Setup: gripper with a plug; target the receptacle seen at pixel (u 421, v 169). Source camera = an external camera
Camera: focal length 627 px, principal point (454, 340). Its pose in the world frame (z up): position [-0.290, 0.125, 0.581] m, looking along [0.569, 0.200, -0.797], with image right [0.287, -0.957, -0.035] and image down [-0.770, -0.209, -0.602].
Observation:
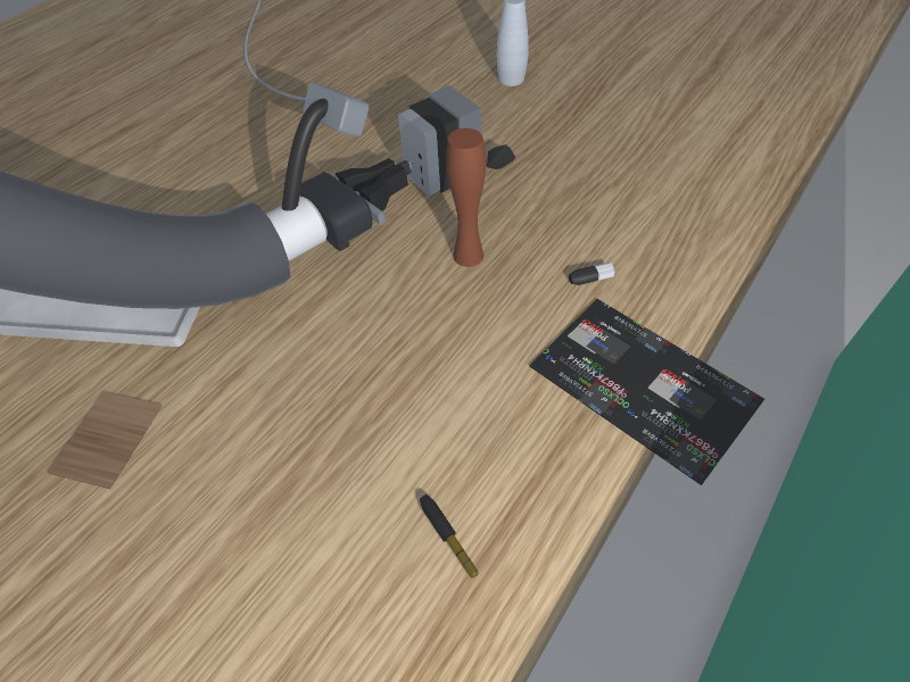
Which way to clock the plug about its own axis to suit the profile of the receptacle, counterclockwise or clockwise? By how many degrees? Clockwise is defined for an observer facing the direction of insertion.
Hard to tell from this view: somewhere between 36° clockwise and 24° counterclockwise. I'd look again from closer, or from another side.
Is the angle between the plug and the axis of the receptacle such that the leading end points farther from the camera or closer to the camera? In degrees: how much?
Can't tell exactly from this view: somewhere between 24° closer and 10° farther. A closer look or another angle would help.
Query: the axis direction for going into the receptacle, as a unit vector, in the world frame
[0.80, -0.60, 0.00]
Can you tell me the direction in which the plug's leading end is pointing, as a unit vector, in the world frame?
[0.79, -0.60, 0.07]
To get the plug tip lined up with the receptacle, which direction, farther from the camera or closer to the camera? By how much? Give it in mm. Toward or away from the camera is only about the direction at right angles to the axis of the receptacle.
Hard to tell from this view: probably between 11.0 mm closer and 1.0 mm farther. I'd look again from closer, or from another side.
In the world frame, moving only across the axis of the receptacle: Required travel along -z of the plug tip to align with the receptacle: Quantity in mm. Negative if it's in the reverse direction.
2.6
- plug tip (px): (414, 163)
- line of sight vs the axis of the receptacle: 66°
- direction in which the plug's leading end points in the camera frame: [0.80, -0.53, 0.27]
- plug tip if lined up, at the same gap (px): (419, 170)
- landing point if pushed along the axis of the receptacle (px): (415, 162)
